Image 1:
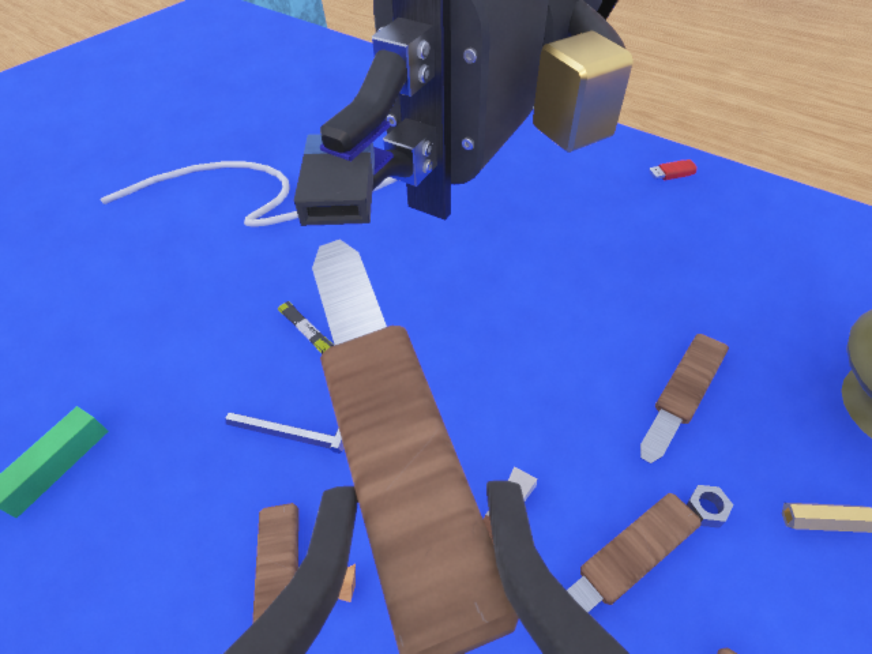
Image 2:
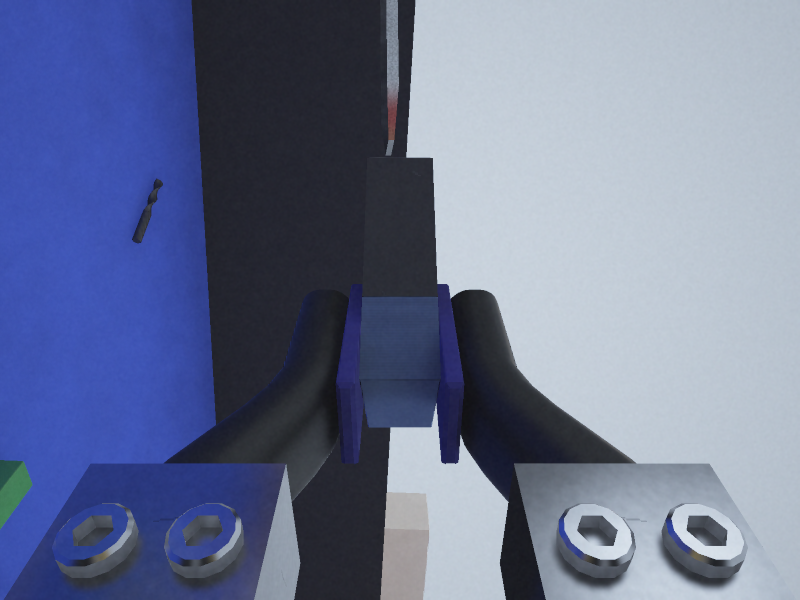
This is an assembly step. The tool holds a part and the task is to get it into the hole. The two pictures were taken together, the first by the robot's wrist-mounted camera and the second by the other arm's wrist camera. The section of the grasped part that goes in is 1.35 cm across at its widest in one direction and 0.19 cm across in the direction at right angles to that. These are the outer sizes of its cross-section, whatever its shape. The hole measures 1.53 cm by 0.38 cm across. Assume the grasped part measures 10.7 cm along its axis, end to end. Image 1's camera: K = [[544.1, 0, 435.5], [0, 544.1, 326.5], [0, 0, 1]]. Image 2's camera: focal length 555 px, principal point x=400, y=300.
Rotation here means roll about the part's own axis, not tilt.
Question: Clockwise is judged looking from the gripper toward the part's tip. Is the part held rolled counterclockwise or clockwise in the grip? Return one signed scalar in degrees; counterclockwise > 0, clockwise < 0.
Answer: 6

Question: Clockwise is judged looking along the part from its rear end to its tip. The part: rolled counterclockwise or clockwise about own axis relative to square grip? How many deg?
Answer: Counterclockwise, 6°

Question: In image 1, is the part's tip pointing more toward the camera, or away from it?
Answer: Away

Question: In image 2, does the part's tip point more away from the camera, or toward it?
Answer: Toward

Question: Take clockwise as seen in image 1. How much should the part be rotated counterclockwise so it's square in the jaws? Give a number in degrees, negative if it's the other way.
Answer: -6

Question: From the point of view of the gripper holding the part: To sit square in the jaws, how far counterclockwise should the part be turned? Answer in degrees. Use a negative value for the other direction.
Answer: -6
